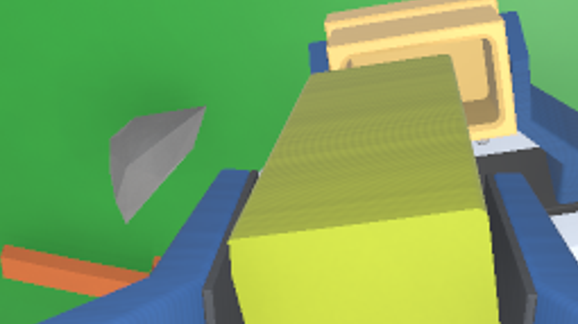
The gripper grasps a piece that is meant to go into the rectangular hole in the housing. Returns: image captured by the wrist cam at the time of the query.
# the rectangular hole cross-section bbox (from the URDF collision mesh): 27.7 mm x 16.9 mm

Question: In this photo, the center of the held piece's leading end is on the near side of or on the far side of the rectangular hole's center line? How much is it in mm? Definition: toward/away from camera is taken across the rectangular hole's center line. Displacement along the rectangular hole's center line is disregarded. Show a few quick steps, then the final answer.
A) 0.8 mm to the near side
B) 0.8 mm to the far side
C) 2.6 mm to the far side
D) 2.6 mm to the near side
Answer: Tip at (385, 104), rectangular hole at (424, 92)
Gap along the axis ≈ 2.9 mm
Pushed straight in, it lands at (385, 100)
Its miss has a component of 4.3 px to the far side
Scale that way ≈ 5.08 px/mm
Offset = 4.3 / 5.08 = 0.8 mm
So: B
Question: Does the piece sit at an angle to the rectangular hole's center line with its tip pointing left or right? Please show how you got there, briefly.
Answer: Tip at (385, 104)
50 mm back along its center line: (373, 218)
If it were straight, that would be at (386, 219)
The difference has a component of 13.0 px left
At about 8.04 px/mm, that's 13.0 / 8.04 = 1.6 mm
Its tail end leans asin(1.6 / 50) = 2° that way, so its tip points right
So: right
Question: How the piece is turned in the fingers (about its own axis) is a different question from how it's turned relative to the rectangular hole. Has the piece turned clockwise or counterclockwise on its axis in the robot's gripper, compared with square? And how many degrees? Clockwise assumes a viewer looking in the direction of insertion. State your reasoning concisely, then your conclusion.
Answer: Across its tip, its midline runs from (315, 114) to (457, 94)
Square in the fingers, that would run from (314, 102) to (457, 106)
So it's rolled about 10° counterclockwise
So: 10 degrees counterclockwise
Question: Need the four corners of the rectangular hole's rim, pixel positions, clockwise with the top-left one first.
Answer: (344, 60), (490, 37), (501, 123), (359, 144)
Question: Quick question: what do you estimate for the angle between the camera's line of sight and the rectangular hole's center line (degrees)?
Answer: 16
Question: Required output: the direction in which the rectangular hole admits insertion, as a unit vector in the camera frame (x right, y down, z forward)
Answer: [0.05, -0.35, 0.94]
